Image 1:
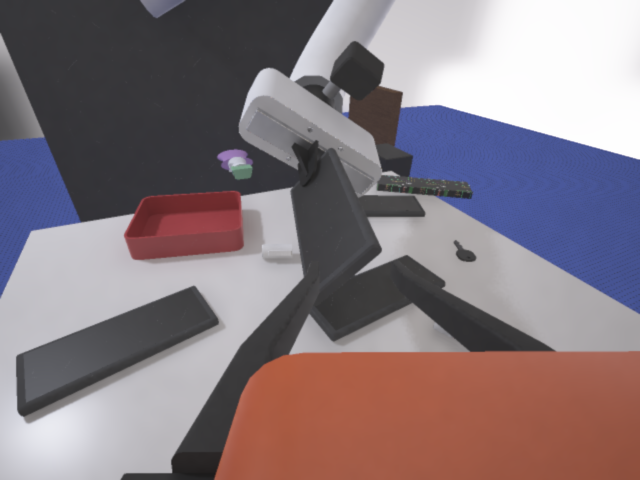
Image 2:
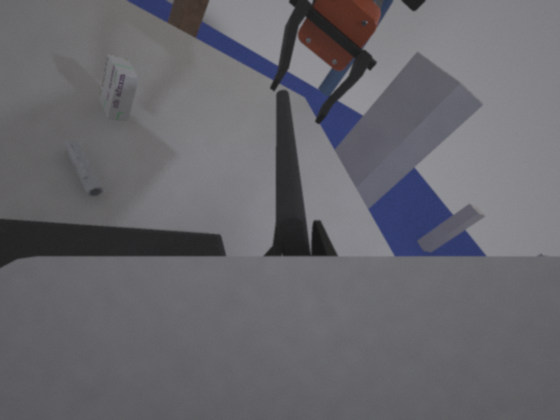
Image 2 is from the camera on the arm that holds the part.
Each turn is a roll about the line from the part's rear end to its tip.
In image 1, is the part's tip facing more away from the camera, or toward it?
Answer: Toward

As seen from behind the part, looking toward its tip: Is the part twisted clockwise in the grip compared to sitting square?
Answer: No

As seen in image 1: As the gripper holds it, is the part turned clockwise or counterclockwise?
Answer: Clockwise
